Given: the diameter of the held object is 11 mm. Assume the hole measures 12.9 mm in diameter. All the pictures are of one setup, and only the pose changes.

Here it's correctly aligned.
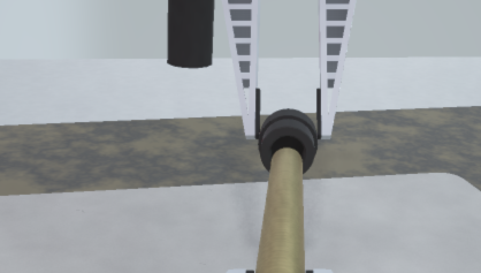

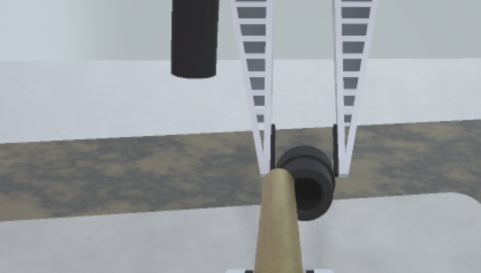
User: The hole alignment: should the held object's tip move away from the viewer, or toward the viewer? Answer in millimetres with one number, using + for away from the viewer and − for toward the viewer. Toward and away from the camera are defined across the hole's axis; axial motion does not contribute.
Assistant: 5.0
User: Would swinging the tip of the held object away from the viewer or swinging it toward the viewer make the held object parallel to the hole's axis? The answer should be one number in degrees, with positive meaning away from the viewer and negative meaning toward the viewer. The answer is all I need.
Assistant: -5.4

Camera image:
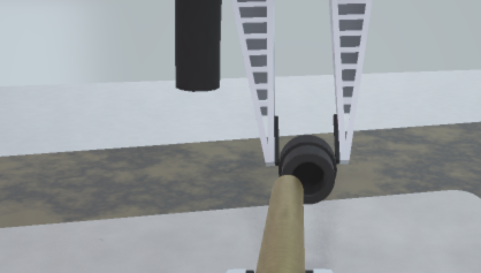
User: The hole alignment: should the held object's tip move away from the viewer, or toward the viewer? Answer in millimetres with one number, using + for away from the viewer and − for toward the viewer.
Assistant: 0.6
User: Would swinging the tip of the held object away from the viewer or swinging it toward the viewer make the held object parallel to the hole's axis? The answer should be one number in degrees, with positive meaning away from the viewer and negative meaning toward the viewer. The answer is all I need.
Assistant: -5.2

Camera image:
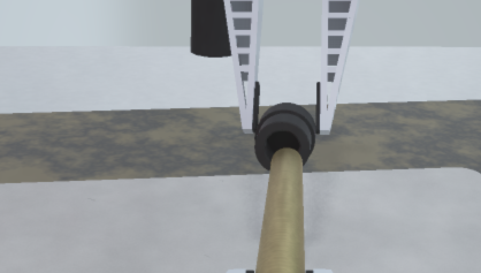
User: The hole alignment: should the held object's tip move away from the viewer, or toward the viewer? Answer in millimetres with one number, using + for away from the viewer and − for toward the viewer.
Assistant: -2.1
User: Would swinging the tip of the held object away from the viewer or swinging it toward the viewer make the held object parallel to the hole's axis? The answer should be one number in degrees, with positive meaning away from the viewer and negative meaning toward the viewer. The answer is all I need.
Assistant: -1.9

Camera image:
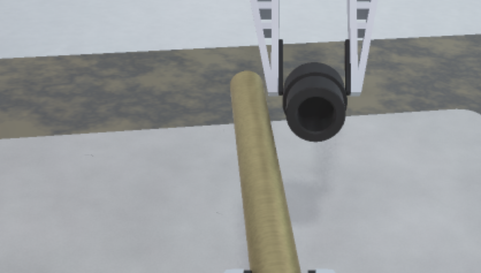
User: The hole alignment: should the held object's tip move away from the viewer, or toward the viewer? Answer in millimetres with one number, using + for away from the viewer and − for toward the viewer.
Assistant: 9.4
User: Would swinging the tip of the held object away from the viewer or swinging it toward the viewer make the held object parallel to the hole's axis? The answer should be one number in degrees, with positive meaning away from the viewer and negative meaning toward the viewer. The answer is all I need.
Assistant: 11.6
